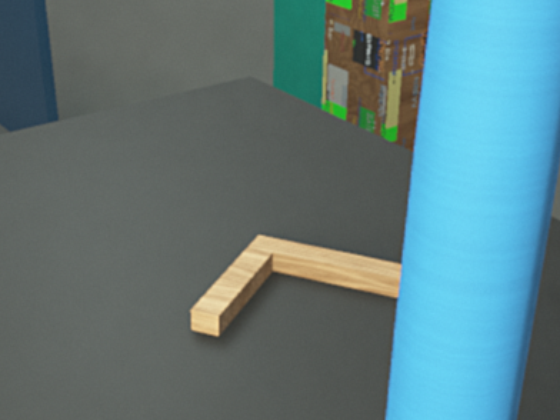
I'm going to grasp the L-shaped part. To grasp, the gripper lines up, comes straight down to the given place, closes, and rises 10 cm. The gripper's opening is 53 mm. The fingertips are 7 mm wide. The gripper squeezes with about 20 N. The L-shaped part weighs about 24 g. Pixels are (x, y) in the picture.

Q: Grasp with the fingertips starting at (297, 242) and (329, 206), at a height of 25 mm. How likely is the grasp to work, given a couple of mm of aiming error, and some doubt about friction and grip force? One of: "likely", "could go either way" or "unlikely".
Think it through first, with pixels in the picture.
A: Way in: clear.
Between the pads: nothing. They close 12 mm short of it.
Answer: unlikely
